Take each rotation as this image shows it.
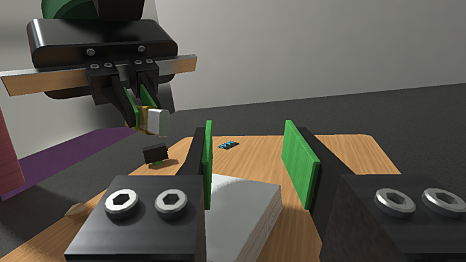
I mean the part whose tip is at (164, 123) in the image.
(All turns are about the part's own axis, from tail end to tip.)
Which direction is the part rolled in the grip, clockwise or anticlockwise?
clockwise
